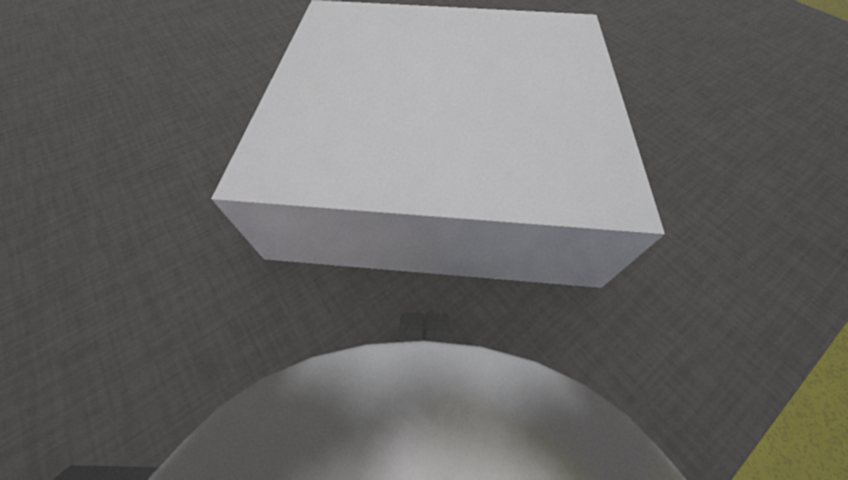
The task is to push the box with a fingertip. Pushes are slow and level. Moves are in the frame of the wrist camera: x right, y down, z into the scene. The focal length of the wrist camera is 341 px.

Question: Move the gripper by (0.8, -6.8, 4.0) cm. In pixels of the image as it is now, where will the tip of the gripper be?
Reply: (439, 171)

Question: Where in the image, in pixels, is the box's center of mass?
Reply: (441, 128)

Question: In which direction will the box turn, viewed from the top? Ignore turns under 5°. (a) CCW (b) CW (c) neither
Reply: c
